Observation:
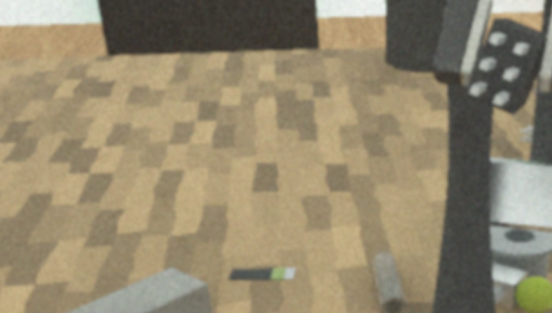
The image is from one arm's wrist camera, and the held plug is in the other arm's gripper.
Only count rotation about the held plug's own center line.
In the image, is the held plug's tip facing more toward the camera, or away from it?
Toward

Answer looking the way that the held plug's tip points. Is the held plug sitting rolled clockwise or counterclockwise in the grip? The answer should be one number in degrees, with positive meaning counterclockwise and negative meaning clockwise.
18

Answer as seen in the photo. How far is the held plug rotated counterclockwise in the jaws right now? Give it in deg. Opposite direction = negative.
-18

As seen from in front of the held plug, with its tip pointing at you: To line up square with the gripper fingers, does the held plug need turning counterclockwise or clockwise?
Counterclockwise
